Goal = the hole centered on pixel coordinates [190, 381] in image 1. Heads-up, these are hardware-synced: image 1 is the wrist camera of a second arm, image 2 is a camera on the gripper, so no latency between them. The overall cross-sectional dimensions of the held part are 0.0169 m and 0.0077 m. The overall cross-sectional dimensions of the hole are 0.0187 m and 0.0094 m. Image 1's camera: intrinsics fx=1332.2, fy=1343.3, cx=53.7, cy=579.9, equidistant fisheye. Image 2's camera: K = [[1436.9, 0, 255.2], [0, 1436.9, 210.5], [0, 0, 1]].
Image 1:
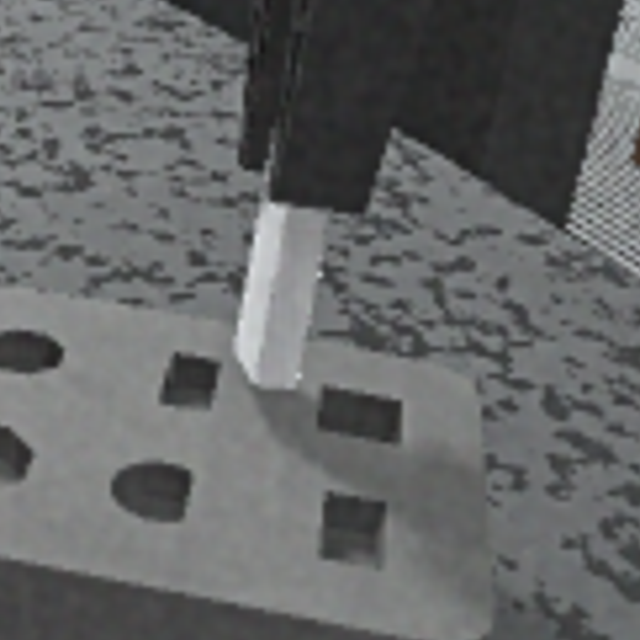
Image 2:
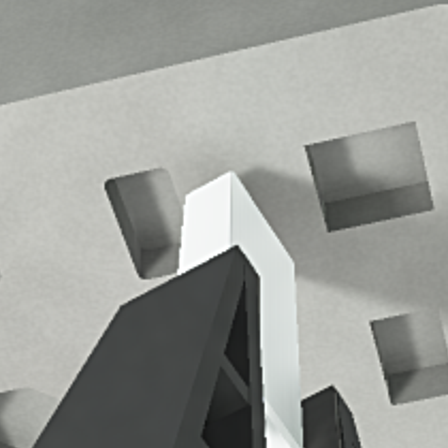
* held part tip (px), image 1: (263, 371)
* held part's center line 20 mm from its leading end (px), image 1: (283, 265)
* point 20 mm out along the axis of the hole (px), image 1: (204, 283)
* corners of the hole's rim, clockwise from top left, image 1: (172, 351), (221, 361), (209, 413), (156, 403)
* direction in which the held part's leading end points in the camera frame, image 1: [-0.12, 0.85, 0.51]
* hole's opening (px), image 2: (153, 225)
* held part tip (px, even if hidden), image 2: (240, 228)
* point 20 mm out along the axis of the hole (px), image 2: (148, 317)
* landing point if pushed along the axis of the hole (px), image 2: (239, 207)
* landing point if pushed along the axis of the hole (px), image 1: (259, 395)
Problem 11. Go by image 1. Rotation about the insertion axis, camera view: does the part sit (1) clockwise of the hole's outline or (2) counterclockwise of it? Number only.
2
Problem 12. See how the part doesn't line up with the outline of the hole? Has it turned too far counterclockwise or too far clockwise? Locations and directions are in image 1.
counterclockwise
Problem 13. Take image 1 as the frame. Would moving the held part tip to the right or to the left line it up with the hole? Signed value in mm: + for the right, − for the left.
-13
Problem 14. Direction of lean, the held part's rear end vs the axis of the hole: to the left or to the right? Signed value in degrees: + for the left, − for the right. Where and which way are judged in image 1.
-1
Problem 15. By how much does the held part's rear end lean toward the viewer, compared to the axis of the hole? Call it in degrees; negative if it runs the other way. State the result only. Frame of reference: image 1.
-10
